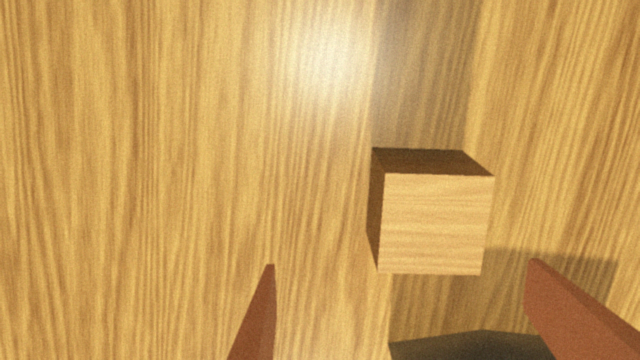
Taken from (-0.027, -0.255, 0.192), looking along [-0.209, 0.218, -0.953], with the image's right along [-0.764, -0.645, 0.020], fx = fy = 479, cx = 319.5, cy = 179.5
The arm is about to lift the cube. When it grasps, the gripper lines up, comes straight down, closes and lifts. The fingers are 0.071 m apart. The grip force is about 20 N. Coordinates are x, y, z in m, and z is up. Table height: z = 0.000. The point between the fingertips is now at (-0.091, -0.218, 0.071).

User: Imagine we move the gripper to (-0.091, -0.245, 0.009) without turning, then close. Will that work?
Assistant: Yes.
